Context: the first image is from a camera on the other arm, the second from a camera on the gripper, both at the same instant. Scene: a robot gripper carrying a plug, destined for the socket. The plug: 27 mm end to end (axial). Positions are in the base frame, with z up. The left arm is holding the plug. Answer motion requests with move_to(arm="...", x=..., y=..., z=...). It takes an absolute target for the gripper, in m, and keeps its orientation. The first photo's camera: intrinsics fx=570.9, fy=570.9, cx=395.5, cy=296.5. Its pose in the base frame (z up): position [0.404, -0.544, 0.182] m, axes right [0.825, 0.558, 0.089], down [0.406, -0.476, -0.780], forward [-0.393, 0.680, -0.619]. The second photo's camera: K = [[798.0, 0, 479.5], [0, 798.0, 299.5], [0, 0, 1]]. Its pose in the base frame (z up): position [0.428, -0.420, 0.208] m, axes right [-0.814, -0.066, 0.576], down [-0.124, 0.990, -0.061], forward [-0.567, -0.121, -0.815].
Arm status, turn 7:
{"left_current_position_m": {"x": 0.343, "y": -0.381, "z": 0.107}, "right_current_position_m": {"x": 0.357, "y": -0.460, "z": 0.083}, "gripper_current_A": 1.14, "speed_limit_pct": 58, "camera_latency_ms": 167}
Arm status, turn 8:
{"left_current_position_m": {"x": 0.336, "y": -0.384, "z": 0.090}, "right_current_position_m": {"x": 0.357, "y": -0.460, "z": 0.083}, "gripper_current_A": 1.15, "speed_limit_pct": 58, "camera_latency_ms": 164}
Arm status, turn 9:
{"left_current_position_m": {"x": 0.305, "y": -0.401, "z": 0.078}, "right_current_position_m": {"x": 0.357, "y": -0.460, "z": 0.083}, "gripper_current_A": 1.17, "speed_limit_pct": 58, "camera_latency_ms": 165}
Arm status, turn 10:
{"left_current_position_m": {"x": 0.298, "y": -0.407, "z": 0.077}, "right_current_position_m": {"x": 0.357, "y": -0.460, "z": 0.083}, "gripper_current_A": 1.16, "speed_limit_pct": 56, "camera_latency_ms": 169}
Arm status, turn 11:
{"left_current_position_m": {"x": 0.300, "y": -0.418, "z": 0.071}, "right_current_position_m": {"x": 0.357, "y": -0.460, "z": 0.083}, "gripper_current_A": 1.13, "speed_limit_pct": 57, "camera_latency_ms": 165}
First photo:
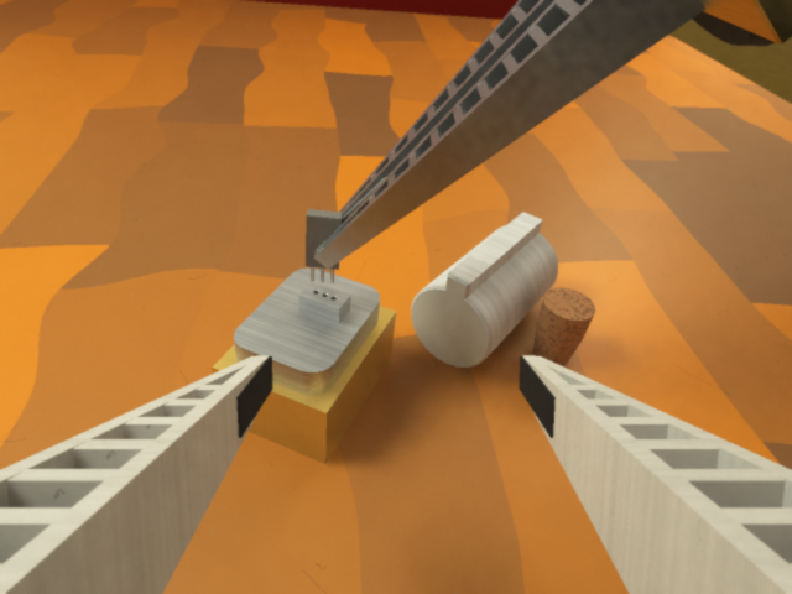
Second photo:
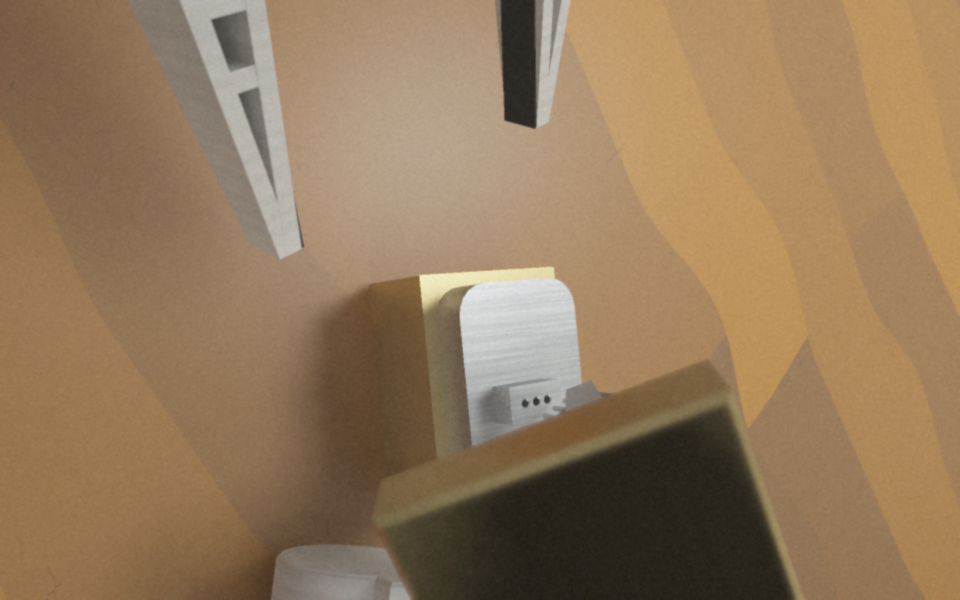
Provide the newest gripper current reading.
1.13 A
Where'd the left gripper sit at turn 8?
{"x": 0.336, "y": -0.384, "z": 0.090}
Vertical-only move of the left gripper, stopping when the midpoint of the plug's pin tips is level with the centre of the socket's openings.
move_to(arm="left", x=0.300, y=-0.418, z=0.067)
